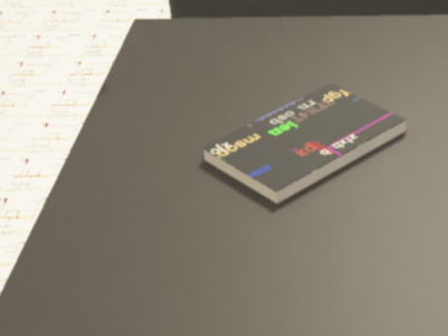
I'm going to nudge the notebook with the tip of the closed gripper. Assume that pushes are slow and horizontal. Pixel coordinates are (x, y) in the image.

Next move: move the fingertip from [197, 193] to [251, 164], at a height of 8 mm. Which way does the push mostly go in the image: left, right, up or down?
right

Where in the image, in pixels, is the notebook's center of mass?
[305, 139]

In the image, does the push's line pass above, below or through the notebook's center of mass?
Through it

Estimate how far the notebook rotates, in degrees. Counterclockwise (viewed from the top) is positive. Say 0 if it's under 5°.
0
